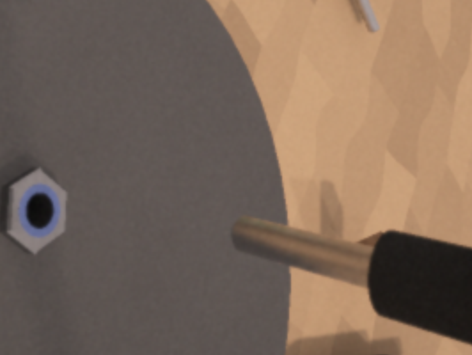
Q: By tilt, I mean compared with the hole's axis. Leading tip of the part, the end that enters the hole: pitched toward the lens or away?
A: Toward the lens
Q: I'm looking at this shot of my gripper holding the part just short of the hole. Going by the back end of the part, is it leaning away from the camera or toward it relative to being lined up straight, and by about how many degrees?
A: Away from the camera, 3°
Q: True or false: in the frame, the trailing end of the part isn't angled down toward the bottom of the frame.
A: False
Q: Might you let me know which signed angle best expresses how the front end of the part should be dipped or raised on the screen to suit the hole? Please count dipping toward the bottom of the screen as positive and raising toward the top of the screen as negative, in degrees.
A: +10°
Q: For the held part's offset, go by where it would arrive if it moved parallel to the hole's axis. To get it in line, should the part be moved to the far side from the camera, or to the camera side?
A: To the camera side, 10.2 mm.
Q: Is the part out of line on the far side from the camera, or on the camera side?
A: On the far side from the camera, 10.2 mm.
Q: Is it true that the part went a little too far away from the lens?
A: Yes
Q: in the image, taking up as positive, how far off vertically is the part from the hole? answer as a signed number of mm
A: -1.6 mm
